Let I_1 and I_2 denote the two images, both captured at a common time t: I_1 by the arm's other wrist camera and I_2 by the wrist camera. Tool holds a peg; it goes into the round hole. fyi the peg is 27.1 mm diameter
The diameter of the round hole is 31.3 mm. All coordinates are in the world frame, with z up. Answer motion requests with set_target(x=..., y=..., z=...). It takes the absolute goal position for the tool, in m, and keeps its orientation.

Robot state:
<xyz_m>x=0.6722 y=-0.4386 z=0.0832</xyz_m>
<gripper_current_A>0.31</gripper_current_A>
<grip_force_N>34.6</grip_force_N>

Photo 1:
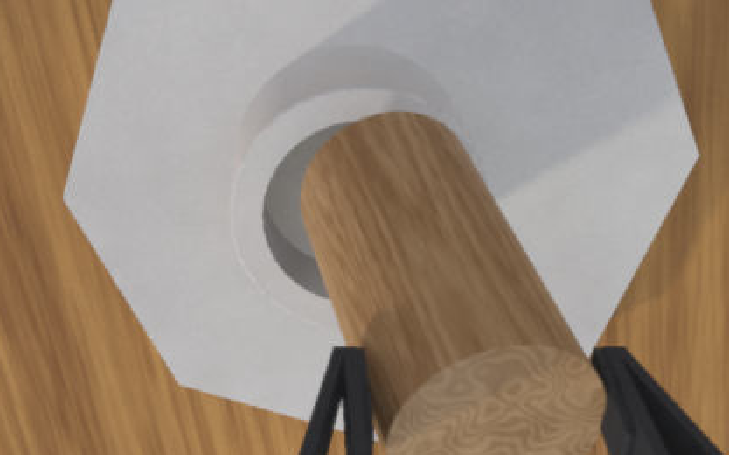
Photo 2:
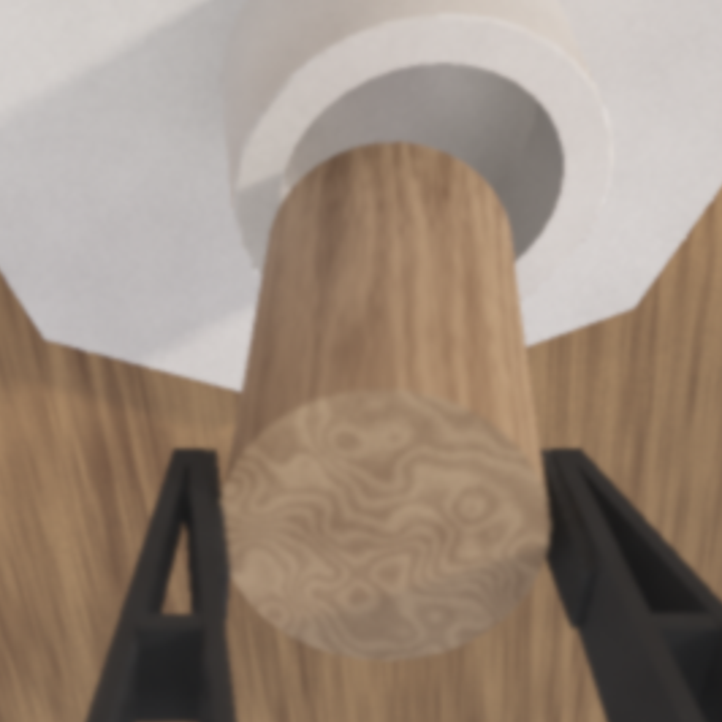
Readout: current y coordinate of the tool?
-0.4386

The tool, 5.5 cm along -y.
set_target(x=0.6722, y=-0.4936, z=0.0832)

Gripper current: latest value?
0.31 A
